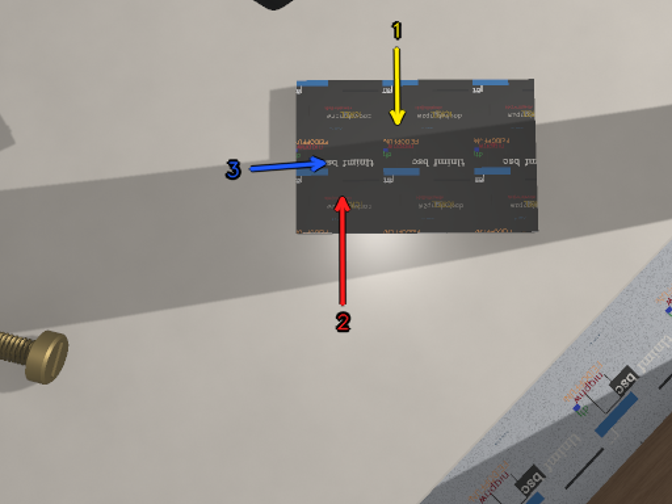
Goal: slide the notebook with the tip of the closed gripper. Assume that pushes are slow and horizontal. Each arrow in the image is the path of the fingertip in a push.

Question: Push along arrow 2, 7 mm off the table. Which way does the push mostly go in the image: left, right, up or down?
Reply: up

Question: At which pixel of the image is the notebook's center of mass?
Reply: (415, 156)

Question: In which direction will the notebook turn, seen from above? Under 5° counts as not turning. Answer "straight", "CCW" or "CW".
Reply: CW
